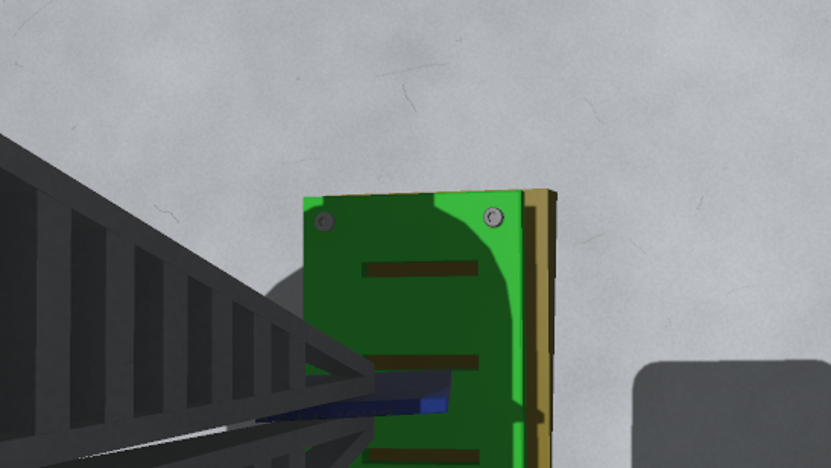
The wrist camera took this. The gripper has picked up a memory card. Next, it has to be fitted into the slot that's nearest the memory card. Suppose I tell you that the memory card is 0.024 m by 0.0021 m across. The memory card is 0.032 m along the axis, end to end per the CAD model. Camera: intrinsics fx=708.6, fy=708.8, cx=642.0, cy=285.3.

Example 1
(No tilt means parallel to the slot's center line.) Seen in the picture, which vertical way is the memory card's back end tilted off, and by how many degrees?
Down, 6°

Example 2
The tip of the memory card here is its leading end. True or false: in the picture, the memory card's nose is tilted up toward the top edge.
True

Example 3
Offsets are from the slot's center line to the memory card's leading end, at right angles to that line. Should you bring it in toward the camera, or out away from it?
Out away from it

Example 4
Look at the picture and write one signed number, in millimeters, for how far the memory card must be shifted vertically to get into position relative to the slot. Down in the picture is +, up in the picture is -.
-1 mm

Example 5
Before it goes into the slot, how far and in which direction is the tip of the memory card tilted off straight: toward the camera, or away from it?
20° away from the camera

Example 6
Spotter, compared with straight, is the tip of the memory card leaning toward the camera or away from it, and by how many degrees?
Away from the camera, 20°
